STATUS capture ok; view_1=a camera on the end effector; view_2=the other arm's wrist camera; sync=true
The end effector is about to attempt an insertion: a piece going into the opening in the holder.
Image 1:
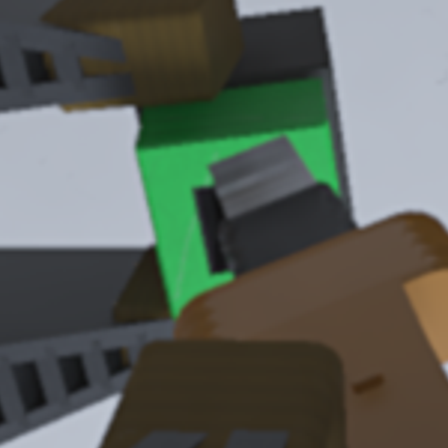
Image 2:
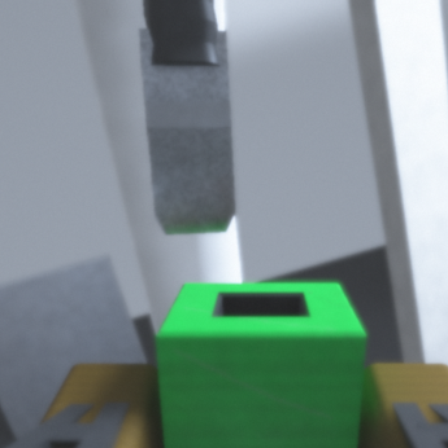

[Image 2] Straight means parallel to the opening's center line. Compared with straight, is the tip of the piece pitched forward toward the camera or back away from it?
The tip is pitched forward toward the camera.
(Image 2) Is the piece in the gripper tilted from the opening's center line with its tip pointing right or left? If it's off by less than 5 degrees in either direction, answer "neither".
neither
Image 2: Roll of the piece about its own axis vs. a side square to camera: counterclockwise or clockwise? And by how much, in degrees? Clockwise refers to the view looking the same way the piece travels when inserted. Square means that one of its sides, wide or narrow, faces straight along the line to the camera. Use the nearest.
5 degrees counterclockwise
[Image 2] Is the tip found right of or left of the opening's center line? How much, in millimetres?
7.0 mm left
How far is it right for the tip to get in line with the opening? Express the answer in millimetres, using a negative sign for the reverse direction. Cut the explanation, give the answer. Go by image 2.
7.0
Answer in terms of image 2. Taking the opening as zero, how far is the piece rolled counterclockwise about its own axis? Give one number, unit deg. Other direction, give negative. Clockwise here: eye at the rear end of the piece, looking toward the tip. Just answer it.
12
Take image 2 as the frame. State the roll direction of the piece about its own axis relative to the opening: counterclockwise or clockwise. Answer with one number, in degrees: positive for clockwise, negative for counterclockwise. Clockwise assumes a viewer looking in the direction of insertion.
-12
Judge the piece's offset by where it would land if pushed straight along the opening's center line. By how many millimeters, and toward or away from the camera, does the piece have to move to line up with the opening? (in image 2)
2.8 mm toward the camera.
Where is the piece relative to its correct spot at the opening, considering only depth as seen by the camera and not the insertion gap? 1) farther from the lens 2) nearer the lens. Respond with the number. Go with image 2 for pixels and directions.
1
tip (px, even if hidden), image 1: (258, 181)
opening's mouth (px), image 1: (248, 225)
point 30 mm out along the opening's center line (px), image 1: (244, 360)
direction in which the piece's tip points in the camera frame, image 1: [-0.27, -0.44, 0.85]
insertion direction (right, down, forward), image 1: [-0.13, -0.51, 0.85]
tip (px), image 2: (194, 233)
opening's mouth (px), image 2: (261, 303)
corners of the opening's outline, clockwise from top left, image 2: (221, 292), (300, 292), (305, 315), (216, 315)
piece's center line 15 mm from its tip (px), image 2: (183, 78)
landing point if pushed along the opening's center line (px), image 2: (197, 297)
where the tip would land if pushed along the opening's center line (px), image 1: (259, 157)
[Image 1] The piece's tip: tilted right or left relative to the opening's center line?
left
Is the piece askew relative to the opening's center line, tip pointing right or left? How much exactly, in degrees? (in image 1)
8 degrees left
